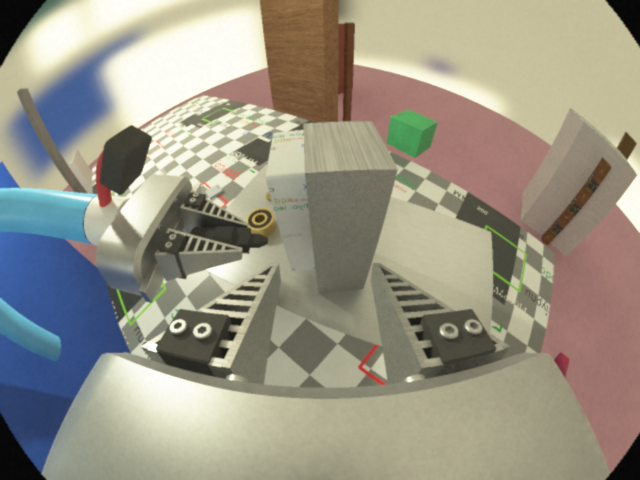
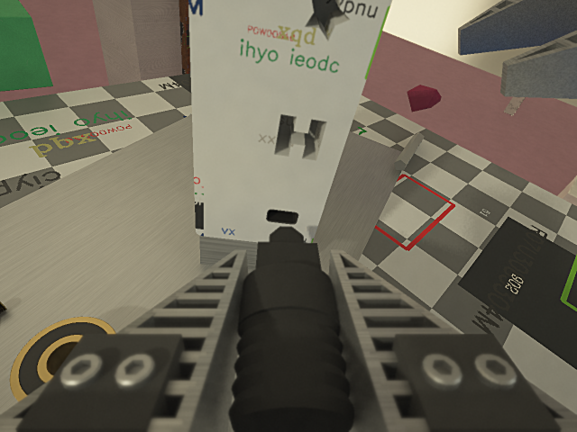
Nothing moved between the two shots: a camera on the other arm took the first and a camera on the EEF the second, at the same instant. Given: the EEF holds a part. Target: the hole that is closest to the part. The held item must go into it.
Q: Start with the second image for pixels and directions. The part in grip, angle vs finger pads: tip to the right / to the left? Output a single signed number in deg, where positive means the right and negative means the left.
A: -2
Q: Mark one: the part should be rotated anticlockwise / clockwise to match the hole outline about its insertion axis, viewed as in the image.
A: clockwise
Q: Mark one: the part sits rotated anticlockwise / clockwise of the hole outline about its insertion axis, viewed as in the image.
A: anticlockwise
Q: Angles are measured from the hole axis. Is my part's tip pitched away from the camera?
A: Yes.
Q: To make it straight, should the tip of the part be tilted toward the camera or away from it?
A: The tip should be tilted 10° toward the camera.
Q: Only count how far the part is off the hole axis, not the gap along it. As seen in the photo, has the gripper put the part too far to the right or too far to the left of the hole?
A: It has put it too far to the right.
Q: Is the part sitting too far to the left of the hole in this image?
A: No
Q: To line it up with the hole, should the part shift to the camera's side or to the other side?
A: the other side
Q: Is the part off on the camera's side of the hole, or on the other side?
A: the camera's side
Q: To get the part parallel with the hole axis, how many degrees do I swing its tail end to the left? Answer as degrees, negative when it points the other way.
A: 1
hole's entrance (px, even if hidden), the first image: [289, 245]
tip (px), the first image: [267, 241]
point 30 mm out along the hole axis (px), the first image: [255, 248]
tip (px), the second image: [285, 229]
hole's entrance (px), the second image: [282, 217]
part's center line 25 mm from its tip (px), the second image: [287, 276]
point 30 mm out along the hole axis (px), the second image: [281, 274]
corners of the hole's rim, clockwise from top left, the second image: [268, 209], [298, 213], [295, 224], [266, 220]
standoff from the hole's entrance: 16.4 mm
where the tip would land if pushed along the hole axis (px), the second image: [286, 200]
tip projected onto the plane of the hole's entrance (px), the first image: [287, 239]
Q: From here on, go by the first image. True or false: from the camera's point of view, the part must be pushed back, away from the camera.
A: True
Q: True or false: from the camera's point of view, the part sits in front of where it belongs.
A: True
